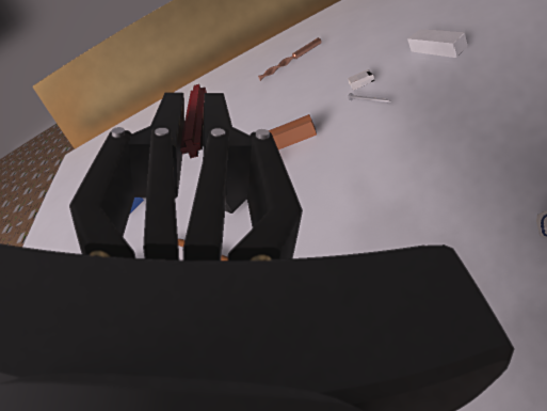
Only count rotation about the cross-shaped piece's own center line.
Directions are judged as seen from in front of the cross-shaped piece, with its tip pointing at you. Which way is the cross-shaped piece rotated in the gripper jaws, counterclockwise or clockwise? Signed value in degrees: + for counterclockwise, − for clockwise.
-17
